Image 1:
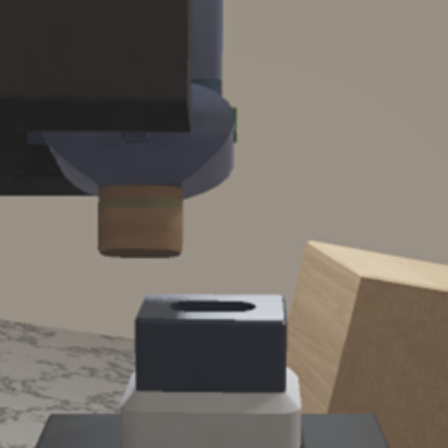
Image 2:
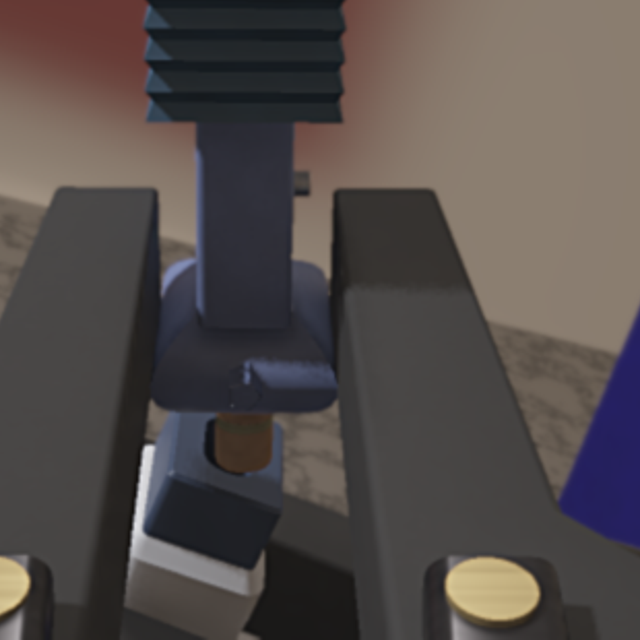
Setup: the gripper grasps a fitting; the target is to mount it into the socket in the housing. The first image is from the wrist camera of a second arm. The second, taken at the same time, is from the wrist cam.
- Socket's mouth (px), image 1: (212, 306)
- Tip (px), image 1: (140, 253)
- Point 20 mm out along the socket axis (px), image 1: (213, 104)
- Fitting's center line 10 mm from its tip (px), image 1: (141, 156)
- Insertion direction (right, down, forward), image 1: [0.00, 0.96, 0.28]
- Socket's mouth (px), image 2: (230, 446)
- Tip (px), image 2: (244, 445)
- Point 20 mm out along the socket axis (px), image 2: (310, 275)
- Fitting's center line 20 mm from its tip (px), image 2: (245, 247)
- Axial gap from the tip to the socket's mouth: 5 mm
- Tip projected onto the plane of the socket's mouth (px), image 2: (223, 490)
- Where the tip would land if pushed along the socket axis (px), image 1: (140, 304)

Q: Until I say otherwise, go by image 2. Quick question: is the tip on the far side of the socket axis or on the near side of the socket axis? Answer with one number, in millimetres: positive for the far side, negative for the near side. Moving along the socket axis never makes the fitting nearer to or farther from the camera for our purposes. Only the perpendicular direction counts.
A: -7

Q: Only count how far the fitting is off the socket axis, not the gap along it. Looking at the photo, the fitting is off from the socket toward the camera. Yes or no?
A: Yes

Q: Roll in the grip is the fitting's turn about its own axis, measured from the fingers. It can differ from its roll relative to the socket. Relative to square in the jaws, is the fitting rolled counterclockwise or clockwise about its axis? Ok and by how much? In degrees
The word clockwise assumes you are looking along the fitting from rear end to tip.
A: 0.0 degrees

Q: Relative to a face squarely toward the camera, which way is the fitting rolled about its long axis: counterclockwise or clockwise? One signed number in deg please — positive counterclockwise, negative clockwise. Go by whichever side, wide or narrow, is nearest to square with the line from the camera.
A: -0.3

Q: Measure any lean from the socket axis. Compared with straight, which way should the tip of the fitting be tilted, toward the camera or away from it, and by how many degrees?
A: Toward the camera, 5.2°

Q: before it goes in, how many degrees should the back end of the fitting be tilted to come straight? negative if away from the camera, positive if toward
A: -5.2°

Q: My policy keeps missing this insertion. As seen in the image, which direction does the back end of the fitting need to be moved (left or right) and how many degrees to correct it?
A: Right, 21.0 degrees

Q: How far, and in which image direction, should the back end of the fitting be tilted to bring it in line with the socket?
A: 21.0° to the right

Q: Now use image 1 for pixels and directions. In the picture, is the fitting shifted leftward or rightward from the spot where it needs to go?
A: It's shifted leftward.

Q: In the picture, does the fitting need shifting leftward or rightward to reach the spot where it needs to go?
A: It needs shifting rightward.
